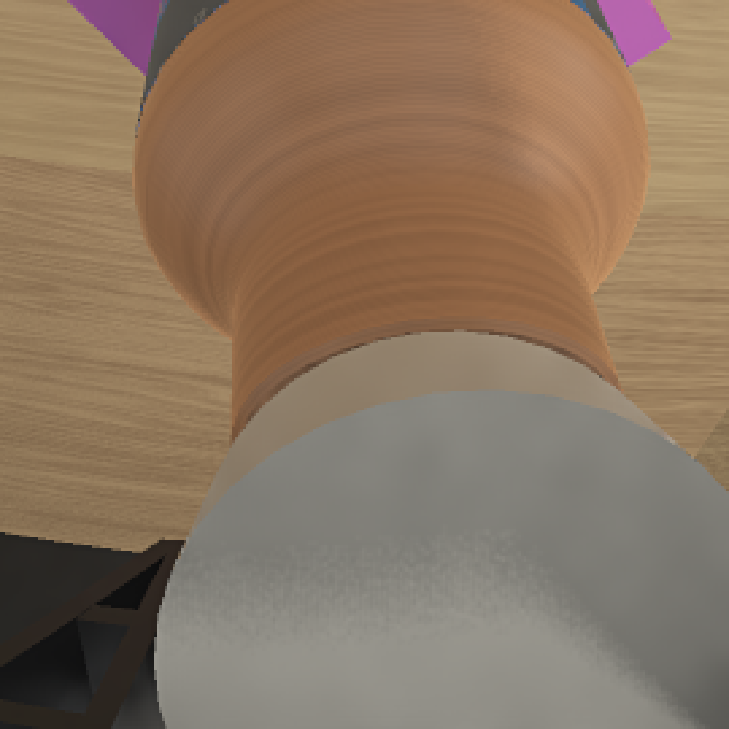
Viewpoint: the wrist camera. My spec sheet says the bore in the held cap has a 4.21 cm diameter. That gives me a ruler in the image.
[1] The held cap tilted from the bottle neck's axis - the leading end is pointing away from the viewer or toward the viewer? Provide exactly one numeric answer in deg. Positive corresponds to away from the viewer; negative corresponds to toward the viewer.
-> 39

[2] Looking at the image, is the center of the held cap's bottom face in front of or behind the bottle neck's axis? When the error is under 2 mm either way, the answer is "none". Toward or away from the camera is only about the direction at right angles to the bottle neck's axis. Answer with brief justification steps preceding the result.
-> Leading end at (448, 562), bottle neck at (431, 452)
Gap along the axis ≈ 15.2 mm
Pushed straight on, it lands at (428, 434)
Its miss has a component of 17.6 px toward the viewer
Scale that way ≈ 5.42 px/mm
Offset = 17.6 / 5.42 = 3.2 mm
Answer: In front

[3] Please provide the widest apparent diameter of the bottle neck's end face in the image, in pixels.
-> 382 px

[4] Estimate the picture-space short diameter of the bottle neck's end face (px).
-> 210 px

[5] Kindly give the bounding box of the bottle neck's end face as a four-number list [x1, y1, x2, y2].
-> [239, 330, 617, 544]

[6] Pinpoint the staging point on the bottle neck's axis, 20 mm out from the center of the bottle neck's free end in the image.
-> (457, 621)

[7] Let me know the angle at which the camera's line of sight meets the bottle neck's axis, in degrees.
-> 56°

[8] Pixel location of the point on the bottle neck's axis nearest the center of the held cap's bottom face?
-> (450, 577)
